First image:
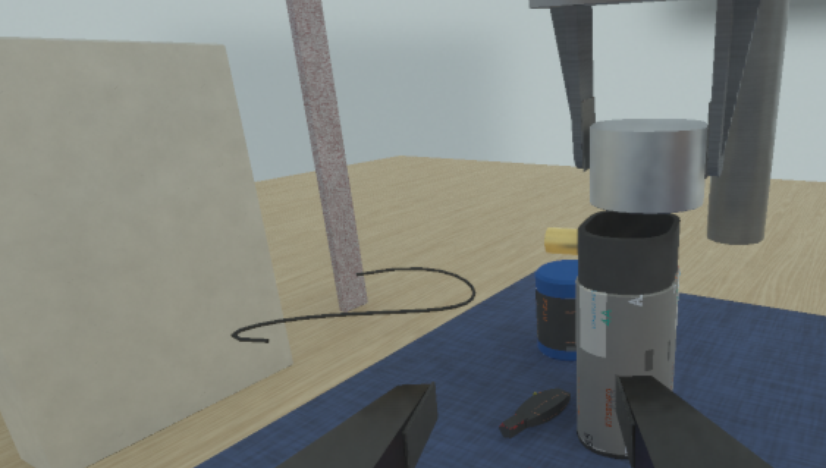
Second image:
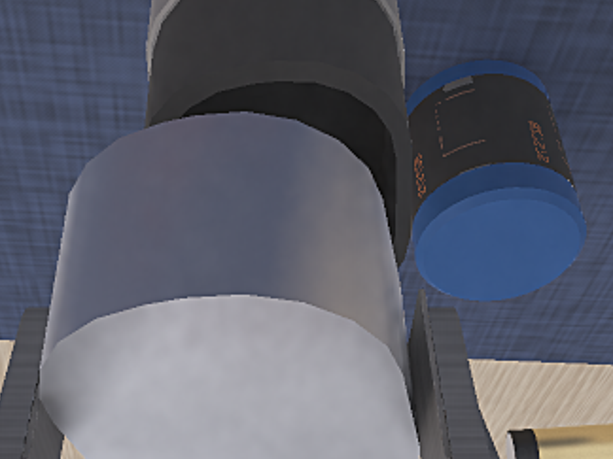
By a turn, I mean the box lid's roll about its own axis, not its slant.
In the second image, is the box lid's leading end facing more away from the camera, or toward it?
Away

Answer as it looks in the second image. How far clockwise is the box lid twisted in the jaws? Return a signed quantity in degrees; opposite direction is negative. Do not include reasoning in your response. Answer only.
-14
